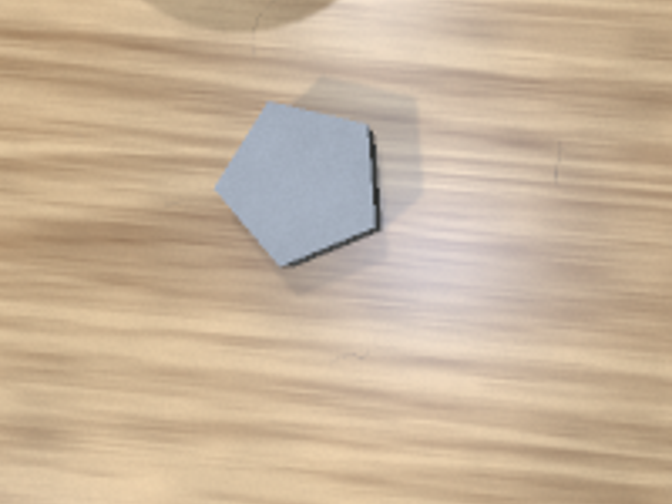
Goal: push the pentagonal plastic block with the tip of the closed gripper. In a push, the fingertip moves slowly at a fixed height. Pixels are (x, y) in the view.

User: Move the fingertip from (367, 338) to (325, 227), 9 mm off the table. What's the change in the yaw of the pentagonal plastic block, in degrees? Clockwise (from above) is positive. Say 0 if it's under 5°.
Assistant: 0
